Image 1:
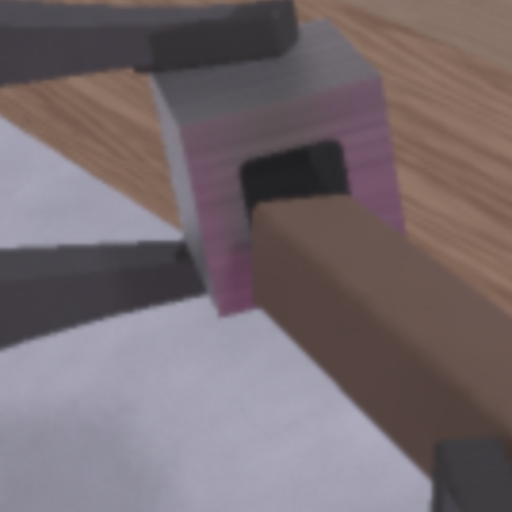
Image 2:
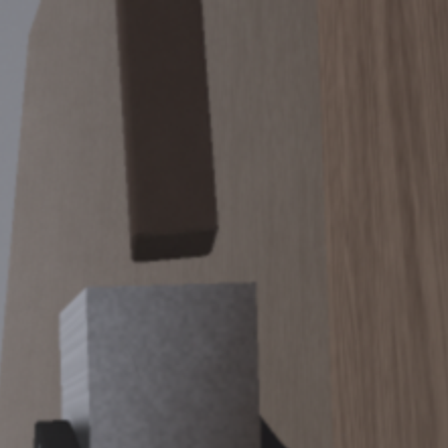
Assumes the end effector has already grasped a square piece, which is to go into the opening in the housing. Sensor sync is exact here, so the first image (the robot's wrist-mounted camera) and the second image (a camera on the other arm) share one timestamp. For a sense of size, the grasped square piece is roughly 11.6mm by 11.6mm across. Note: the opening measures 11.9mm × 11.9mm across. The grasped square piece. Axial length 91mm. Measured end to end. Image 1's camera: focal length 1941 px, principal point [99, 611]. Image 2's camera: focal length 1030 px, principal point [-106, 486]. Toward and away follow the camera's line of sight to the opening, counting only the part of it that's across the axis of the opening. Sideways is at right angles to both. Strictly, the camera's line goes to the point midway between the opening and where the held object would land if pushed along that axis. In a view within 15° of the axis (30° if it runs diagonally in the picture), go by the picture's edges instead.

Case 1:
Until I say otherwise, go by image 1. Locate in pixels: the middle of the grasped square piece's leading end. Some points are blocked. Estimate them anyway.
[302, 249]

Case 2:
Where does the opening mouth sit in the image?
[298, 200]

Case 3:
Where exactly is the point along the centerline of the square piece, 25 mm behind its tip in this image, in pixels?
[382, 319]

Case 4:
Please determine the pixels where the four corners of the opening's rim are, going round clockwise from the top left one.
[236, 162], [341, 135], [358, 237], [256, 263]

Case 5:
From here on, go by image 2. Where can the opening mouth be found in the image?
[150, 299]

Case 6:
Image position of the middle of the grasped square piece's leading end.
[173, 247]

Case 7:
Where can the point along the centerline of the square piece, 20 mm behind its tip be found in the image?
[164, 115]

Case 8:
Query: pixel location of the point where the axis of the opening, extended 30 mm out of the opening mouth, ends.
[144, 91]

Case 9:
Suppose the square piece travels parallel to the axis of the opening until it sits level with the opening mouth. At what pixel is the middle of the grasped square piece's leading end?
[174, 297]

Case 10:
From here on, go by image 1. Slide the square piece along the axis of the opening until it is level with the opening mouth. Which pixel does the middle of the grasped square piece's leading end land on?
[290, 230]

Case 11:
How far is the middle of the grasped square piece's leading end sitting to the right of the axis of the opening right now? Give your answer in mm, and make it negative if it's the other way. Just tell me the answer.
-2.4

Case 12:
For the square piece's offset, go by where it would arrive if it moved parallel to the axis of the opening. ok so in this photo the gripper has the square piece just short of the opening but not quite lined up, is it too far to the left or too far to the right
too far to the left

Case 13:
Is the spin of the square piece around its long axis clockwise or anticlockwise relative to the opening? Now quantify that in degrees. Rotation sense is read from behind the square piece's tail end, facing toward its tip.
11° clockwise

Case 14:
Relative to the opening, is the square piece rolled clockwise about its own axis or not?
yes

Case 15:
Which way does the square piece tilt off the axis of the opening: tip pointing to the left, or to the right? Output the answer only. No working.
left

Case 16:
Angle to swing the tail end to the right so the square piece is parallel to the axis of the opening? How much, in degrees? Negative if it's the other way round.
-7

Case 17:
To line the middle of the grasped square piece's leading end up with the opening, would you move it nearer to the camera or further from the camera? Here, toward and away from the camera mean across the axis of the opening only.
nearer
